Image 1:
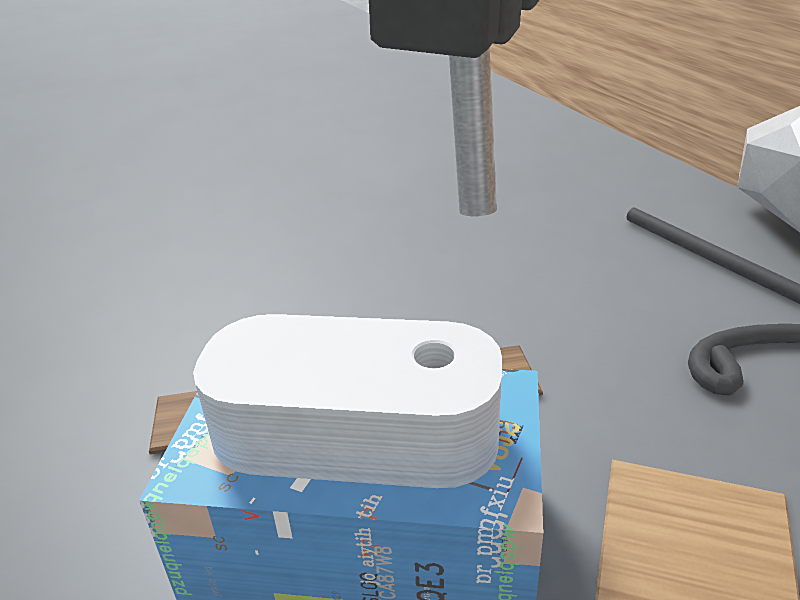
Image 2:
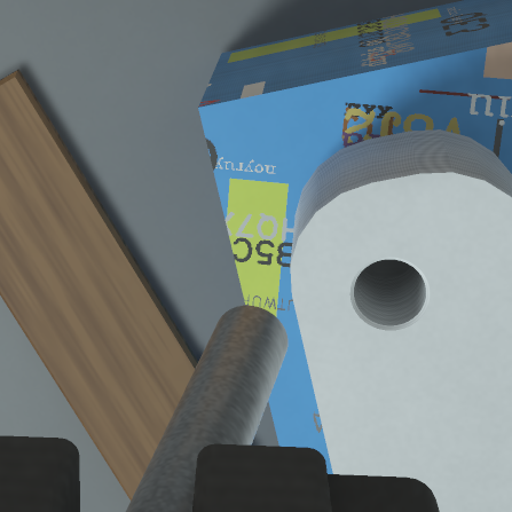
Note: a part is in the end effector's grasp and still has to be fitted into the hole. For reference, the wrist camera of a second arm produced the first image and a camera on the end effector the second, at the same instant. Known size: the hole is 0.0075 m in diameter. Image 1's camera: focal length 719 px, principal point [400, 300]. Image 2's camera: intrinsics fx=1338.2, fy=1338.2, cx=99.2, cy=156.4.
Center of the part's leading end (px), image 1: [478, 210]
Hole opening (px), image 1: [434, 353]
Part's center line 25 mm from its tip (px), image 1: [469, 62]
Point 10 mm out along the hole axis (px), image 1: [433, 308]
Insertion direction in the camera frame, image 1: [0.04, 0.82, 0.57]
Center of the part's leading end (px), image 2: [251, 338]
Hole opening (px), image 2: [389, 294]
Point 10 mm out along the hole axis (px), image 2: [393, 331]
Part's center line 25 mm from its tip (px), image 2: [179, 504]
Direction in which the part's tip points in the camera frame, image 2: [0.31, -0.37, 0.88]
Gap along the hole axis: 23.3 mm
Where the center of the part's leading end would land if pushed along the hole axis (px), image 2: [264, 251]
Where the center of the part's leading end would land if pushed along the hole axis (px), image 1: [476, 317]
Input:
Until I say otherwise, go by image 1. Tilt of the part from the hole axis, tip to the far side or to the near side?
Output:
Near side
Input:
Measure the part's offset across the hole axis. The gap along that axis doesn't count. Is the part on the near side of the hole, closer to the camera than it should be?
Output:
No
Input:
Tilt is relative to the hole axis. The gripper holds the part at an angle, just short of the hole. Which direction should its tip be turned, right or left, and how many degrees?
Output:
Left, 4 degrees
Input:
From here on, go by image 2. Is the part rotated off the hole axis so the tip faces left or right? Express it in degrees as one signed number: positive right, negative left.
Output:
8
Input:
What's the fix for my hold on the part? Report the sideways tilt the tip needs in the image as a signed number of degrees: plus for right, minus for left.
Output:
-8°
